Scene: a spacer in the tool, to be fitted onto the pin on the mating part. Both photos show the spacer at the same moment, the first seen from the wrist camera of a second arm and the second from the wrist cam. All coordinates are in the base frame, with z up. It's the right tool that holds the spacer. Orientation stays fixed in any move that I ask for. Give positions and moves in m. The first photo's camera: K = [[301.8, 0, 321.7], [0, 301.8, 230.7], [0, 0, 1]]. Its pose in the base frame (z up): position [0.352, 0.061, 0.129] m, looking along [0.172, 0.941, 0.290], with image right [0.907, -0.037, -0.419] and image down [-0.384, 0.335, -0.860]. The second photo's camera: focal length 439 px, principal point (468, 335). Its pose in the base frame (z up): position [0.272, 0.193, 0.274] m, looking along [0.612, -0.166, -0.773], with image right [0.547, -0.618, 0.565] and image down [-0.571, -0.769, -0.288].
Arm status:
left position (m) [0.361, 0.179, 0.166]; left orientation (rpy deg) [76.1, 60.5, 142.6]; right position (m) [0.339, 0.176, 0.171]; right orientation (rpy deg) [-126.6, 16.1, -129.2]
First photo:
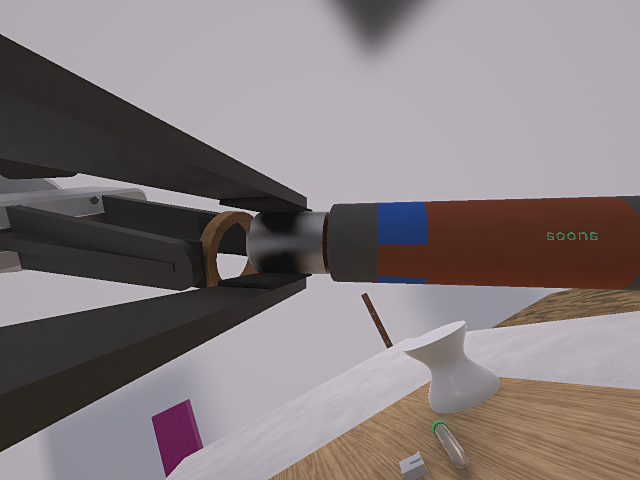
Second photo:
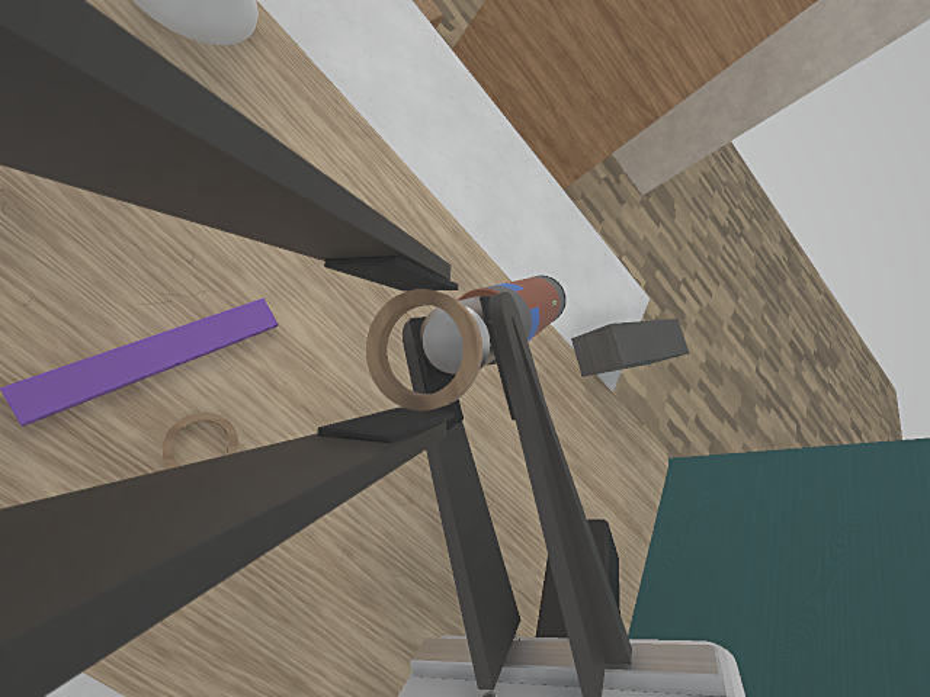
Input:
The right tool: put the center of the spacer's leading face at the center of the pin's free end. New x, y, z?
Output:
[0.347, 0.172, 0.171]
